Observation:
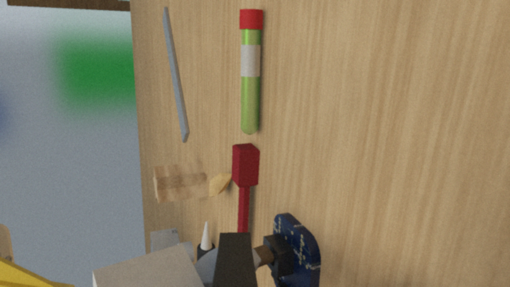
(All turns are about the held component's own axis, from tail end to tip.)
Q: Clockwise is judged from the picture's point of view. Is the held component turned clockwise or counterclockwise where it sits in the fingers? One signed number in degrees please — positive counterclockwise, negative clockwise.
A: -21
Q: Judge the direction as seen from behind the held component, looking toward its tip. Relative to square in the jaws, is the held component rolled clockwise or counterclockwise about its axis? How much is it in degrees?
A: clockwise, 21°
